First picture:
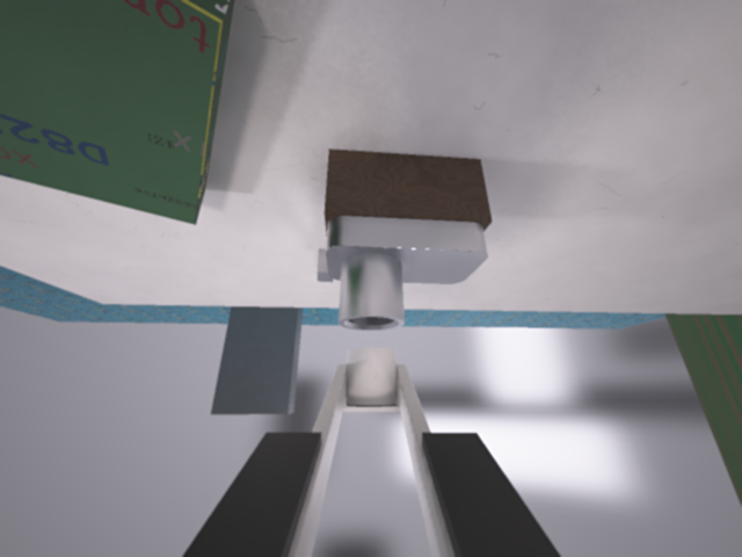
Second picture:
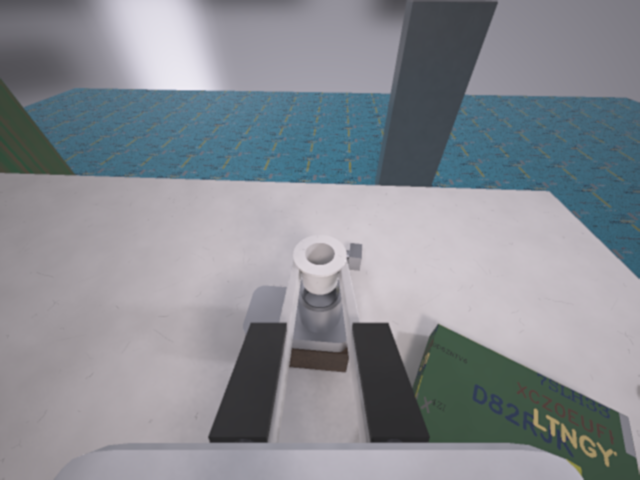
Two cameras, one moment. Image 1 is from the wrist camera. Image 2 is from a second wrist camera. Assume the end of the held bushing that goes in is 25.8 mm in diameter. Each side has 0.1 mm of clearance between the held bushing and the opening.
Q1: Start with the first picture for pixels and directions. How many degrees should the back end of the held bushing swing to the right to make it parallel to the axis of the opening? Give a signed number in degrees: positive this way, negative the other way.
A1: 0
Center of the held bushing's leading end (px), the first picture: (371, 351)
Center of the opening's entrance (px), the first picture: (371, 323)
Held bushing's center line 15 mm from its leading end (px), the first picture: (371, 381)
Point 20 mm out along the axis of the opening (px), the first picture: (371, 361)
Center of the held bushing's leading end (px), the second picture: (320, 279)
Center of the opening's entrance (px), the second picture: (320, 290)
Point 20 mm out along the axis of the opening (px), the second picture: (320, 275)
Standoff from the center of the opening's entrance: 15 mm
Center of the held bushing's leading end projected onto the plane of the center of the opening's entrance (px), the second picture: (320, 290)
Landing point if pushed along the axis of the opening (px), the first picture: (371, 323)
